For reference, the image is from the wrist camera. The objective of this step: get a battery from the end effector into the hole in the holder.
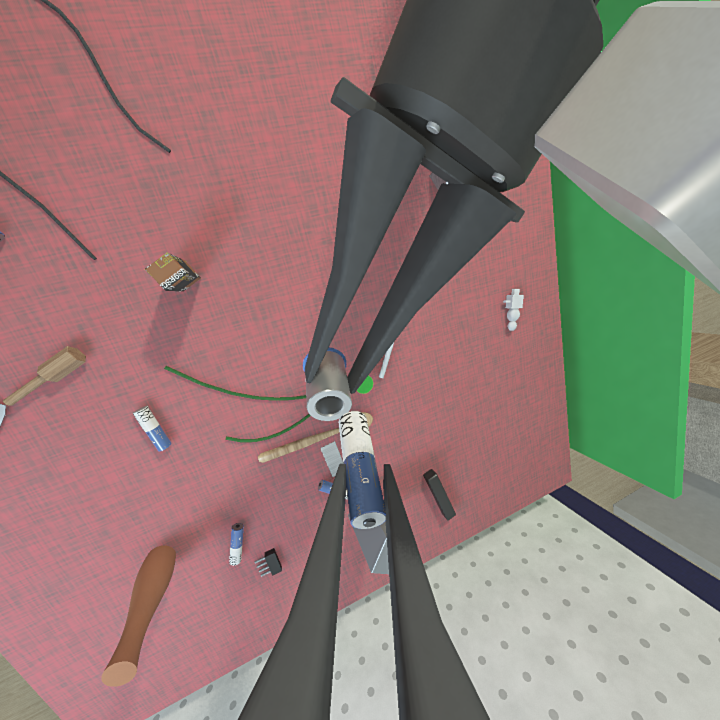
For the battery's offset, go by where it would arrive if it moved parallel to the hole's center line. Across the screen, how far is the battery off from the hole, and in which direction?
10.8 mm to the right
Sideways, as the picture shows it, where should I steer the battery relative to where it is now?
Further left
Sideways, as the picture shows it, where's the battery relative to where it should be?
Too far right
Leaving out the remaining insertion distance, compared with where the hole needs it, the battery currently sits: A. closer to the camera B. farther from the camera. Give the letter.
A
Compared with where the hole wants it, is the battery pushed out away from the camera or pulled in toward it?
Pulled in
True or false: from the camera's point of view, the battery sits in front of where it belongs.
True
